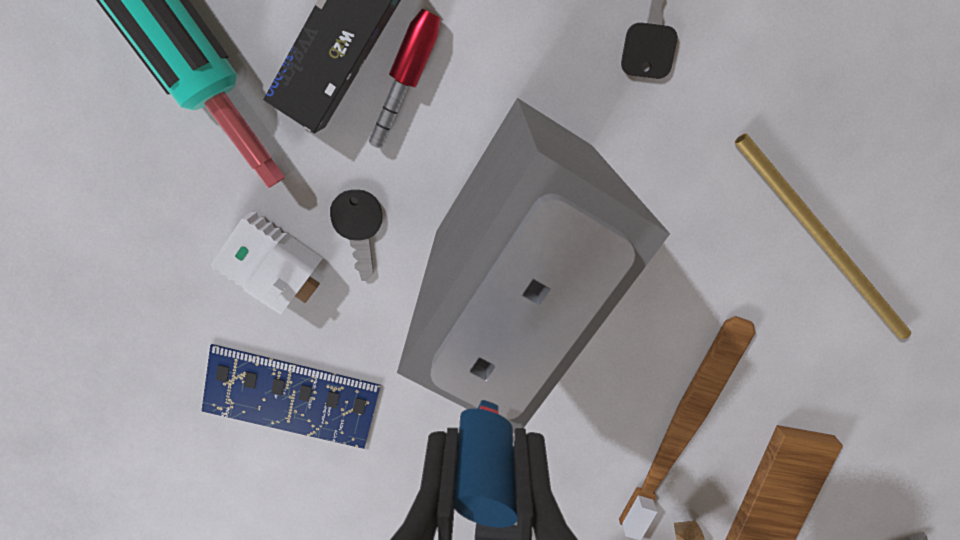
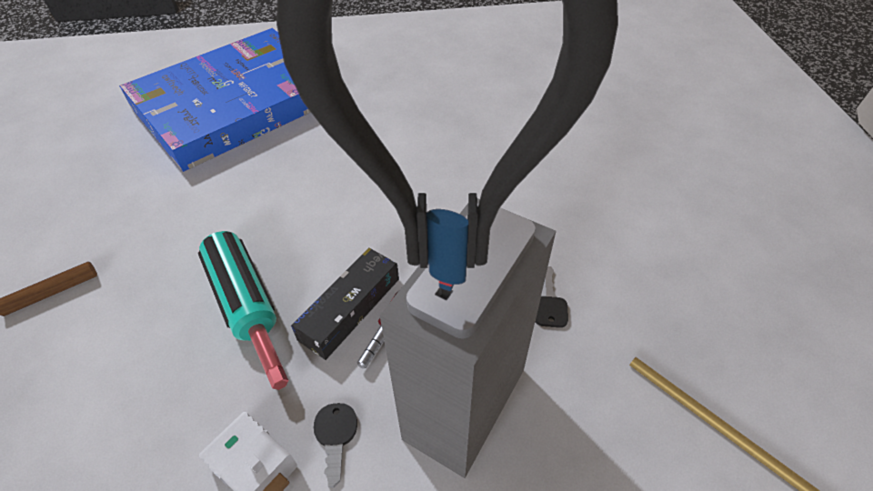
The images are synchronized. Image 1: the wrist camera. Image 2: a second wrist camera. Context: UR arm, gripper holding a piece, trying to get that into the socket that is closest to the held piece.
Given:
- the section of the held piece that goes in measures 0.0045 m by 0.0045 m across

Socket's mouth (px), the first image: [482, 369]
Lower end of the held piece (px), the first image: [486, 405]
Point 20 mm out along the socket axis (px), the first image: [481, 415]
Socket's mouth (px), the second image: [444, 292]
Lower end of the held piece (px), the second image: [447, 286]
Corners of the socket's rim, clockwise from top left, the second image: [441, 284], [453, 290], [446, 300], [434, 294]
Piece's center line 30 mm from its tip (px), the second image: [447, 228]
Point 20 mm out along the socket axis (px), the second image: [443, 258]
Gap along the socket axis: 1.0 cm
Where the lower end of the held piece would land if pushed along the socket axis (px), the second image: [447, 302]
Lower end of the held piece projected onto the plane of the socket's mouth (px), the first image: [487, 383]
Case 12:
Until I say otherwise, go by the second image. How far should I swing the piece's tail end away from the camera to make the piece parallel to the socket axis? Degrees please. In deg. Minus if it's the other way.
0
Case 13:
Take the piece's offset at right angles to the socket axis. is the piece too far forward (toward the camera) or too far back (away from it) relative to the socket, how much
too far forward, 4 mm
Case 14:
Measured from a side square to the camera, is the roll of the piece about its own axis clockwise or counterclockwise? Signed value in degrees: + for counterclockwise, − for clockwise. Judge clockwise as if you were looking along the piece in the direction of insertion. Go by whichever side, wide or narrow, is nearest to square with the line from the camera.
-21
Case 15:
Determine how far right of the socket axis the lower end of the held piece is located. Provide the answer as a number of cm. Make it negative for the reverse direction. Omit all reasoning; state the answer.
0.1
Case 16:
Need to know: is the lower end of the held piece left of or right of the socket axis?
Right
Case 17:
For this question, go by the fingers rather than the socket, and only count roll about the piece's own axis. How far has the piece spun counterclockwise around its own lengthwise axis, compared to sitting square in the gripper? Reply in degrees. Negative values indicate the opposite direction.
-21
